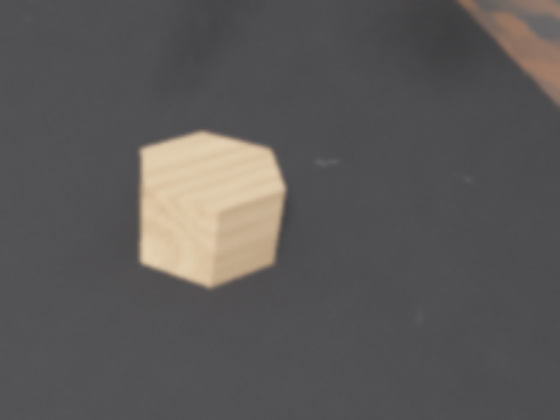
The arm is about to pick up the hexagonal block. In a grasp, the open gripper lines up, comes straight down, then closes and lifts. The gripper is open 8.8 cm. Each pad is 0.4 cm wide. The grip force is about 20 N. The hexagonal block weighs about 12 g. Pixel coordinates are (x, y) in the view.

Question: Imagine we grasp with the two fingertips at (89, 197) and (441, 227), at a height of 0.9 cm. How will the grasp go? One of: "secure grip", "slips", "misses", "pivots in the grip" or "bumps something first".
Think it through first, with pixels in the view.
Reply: Way in: clear.
The fingers overlap it by 1.3 cm from their tips.
Width at the pads: 3.2 cm
Once gripped, the pads press on it head-on.
Weight: about 12 g
Center of mass: (206, 205), 0.2 cm horizontally from the middle of where it's gripped
The pads can hold that.
Answer: secure grip
